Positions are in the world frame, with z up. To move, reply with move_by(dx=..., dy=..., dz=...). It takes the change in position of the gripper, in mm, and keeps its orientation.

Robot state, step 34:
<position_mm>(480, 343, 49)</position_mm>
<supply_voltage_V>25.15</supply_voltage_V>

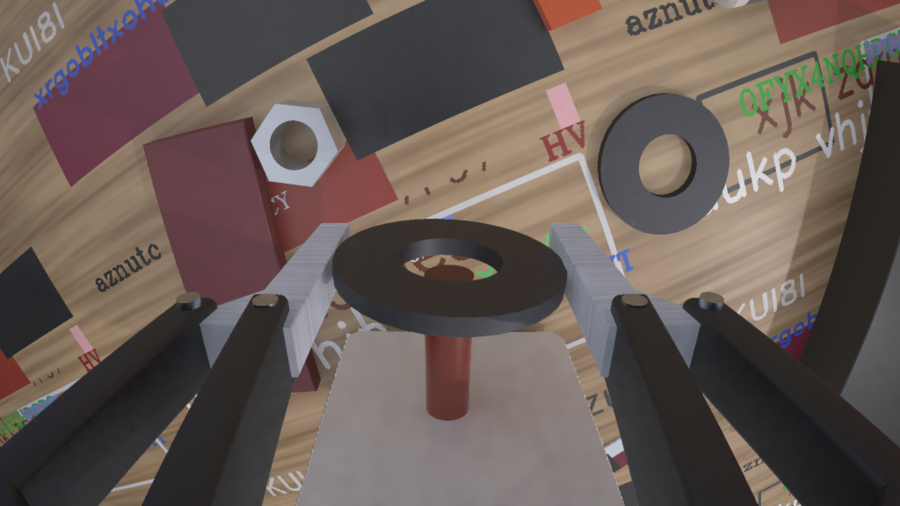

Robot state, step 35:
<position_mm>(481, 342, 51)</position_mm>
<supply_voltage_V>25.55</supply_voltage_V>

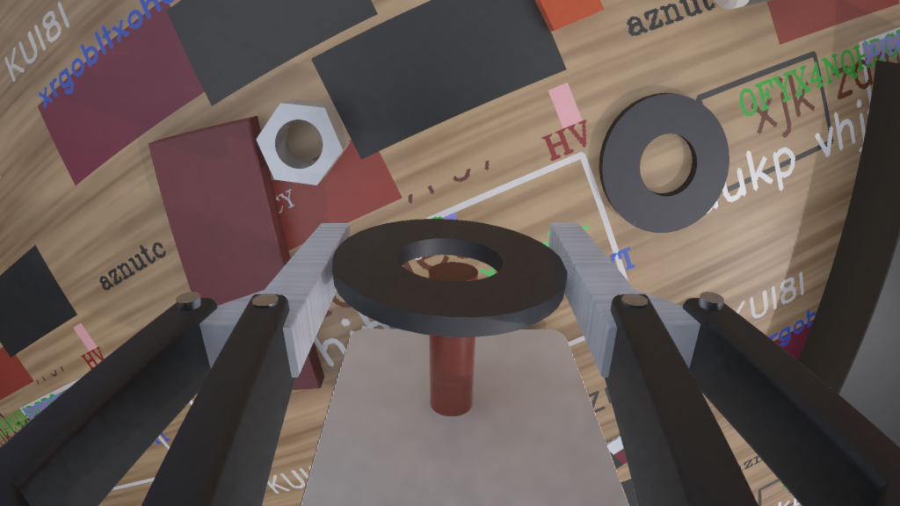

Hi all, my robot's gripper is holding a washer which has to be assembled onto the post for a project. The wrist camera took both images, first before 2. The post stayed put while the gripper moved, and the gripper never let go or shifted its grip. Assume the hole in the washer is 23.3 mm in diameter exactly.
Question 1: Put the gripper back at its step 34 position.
move_by(dx=-1, dy=1, dz=-2)
